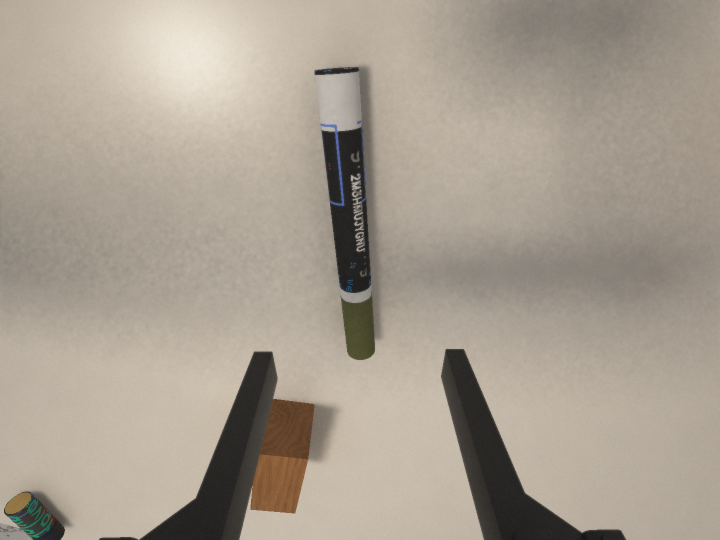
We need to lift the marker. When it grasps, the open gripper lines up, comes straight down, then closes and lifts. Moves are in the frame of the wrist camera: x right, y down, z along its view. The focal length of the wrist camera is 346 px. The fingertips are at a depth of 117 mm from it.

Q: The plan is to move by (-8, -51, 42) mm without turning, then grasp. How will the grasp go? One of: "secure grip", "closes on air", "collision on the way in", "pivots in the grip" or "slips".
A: secure grip

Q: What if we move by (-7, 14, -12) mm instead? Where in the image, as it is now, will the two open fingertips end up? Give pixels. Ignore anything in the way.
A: (242, 422) and (428, 419)

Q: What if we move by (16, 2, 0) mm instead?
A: (322, 373) and (490, 370)

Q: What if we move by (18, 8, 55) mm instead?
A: (338, 352) and (453, 350)

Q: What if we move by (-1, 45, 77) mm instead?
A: (307, 407) and (409, 406)

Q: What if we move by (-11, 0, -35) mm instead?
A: (192, 406) and (430, 402)

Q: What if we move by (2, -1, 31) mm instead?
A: (297, 342) and (430, 340)

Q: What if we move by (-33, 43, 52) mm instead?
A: (233, 424) and (350, 423)
